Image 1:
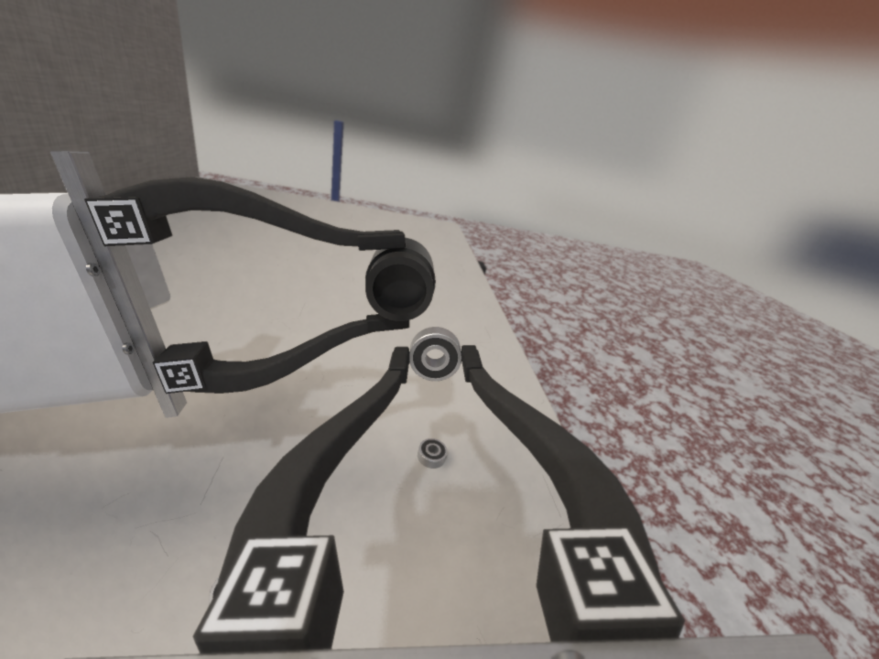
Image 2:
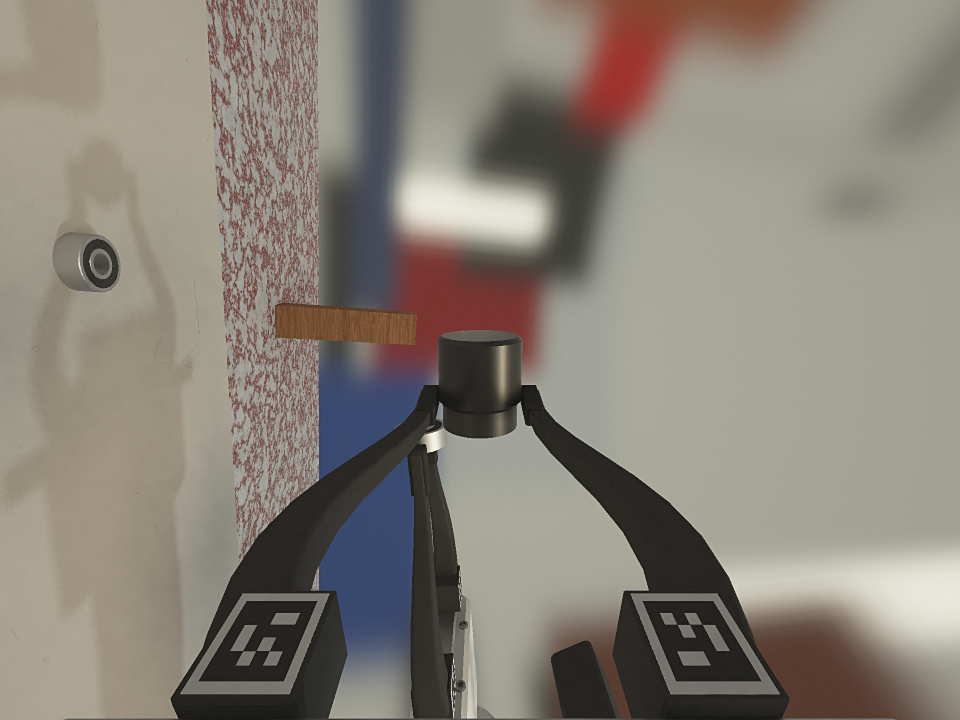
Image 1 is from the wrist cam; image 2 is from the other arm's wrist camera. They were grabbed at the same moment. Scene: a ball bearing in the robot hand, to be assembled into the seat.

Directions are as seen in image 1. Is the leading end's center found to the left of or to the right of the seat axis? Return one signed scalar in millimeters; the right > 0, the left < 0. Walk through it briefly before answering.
Leading end at (435, 350), seat at (399, 290)
Gap along the axis ≈ 7.4 mm
Pushed straight in, it lands at (434, 342)
Its miss has a component of 34.2 px to the right
Scale that way ≈ 2.13 px/mm
Offset = 34.2 / 2.13 = 16.1 mm
So: 16.1

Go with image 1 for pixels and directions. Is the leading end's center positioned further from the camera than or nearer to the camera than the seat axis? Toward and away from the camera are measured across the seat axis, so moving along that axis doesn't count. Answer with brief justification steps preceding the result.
Image 1: leading end at (435, 350), seat at (399, 290)
Image 2: leading end at (420, 426), seat at (479, 423)
Let g be the gap along the axis, d the offset away from image 1's camera, and s the offset to the right in image 1
s ≈ 16.1 mm
In image 1 it looks 25.4 mm out along the axis: 0.33 g + 0.93 d - 0.14 s = 25.4
In image 2 it looks 1.3 mm out along the axis: 0.93 g + 0.01 d - 0.37 s = 1.3
Solving: g = 7.5 mm, d = 27.1 mm
So: Further

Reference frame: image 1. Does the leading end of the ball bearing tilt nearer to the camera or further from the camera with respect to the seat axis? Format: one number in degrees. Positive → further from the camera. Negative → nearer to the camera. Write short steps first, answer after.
If it were straight, the ball bearing would be seen about 29° from end-on
It's seen about 25° from end-on
Its back end leans 29 - 25 = 4° nearer to the camera, so its leading end points further from the camera
So: 4
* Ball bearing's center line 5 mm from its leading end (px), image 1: (435, 354)
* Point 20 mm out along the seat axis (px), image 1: (397, 306)
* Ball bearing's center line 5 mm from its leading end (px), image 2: (421, 436)
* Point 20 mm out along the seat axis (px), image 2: (479, 467)
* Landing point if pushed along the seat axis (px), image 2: (419, 411)

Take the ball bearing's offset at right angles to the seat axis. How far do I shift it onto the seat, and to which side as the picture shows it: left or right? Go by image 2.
26.1 mm to the right

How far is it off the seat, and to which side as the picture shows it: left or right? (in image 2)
26.1 mm to the left

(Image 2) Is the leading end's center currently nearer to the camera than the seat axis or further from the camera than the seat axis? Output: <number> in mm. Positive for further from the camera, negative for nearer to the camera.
17.6

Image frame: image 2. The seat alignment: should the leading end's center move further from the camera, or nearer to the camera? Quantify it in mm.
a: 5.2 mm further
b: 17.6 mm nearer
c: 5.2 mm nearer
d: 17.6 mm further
b
